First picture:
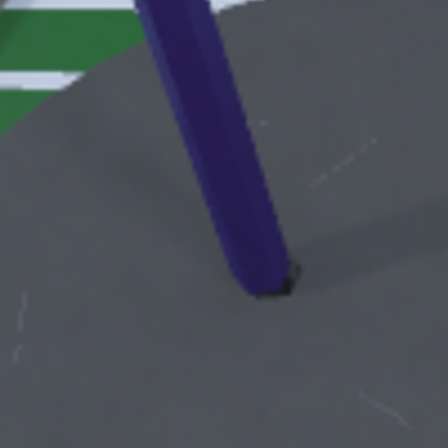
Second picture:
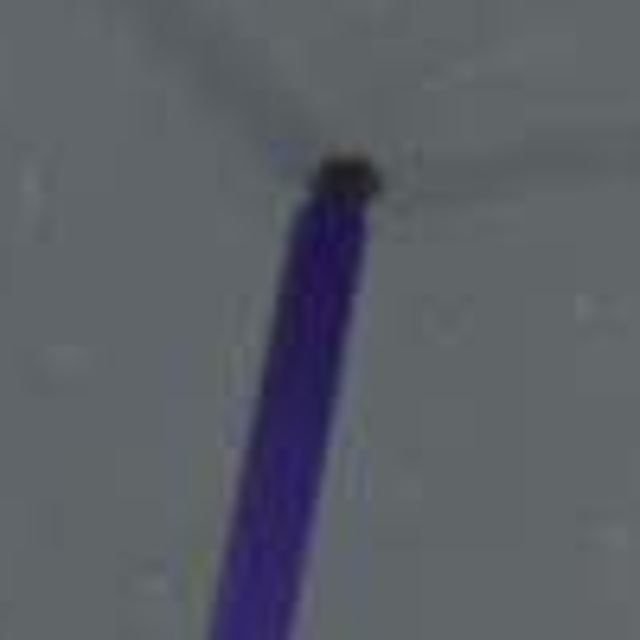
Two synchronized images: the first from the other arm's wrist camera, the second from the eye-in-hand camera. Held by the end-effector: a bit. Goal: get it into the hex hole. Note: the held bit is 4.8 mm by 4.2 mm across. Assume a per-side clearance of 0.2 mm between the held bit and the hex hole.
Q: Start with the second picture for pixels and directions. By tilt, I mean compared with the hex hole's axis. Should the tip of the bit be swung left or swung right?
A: It should be swung left.

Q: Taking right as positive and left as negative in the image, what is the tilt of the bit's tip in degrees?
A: 7°

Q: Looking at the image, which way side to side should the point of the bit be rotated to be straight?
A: Left

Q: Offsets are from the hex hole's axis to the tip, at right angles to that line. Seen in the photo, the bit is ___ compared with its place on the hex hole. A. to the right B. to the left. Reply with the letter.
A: B

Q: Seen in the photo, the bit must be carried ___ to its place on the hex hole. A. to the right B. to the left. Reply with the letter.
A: A

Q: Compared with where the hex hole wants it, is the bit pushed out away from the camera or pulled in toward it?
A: Pushed out

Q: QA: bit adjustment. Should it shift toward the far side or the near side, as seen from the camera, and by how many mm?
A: Near side, 1 mm

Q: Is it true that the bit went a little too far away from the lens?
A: Yes
